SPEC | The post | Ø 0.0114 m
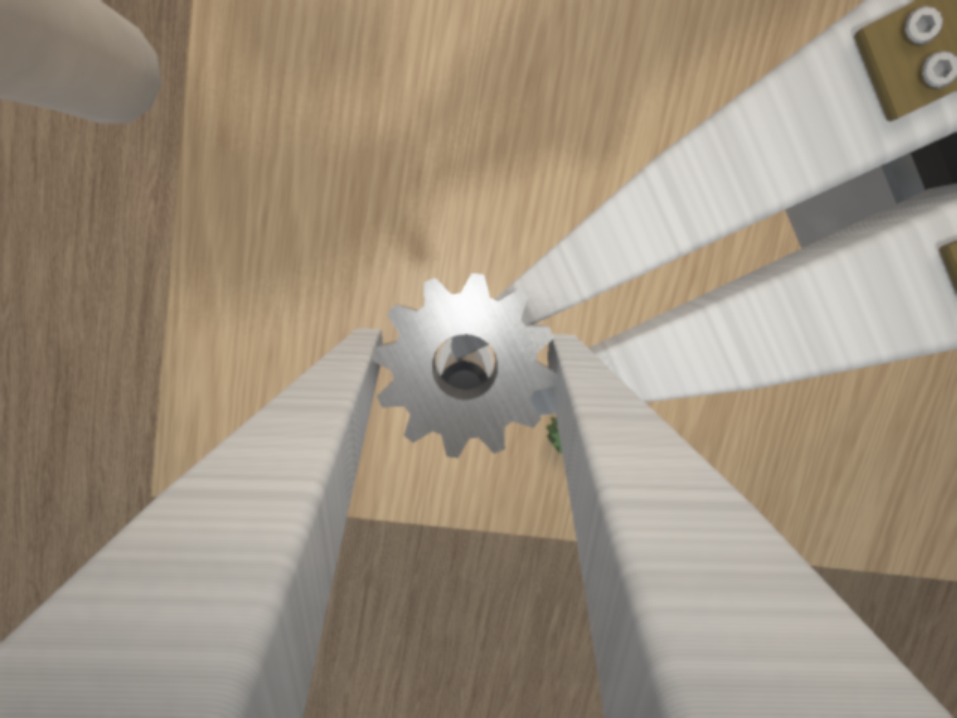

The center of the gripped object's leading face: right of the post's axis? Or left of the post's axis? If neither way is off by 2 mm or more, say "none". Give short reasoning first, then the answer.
Leading end at [465, 360], post at [464, 387]
Gap along the axis ≈ 0.8 mm
Pushed straight on, it lands at [465, 359]
Its miss has a component of 1.1 px right
Scale that way ≈ 4.61 px/mm
Offset = 1.1 / 4.61 = 0.2 mm
=> none
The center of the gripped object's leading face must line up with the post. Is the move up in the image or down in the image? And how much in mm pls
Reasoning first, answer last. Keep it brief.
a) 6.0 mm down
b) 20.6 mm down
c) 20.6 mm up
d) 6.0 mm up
Leading end at [465, 360], post at [464, 387]
Gap along the axis ≈ 0.8 mm
Pushed straight on, it lands at [465, 359]
Its miss has a component of 27.7 px up in the image
Scale that way ≈ 4.58 px/mm
Offset = 27.7 / 4.58 = 6.0 mm
=> a
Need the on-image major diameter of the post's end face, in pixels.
35 px
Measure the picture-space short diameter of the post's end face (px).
34 px
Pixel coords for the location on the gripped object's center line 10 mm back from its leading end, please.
[465, 364]
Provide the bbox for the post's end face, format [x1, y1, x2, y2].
[446, 370, 481, 404]
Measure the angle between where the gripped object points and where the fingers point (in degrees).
26 deg
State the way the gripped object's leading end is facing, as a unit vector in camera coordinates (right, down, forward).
[-0.02, -0.09, 1.00]
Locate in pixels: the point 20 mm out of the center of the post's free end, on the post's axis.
[463, 402]
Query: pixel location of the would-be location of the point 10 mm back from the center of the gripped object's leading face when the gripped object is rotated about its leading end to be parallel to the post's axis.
[465, 364]
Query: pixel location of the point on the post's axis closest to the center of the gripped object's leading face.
[464, 388]
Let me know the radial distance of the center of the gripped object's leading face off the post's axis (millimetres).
6.0 mm
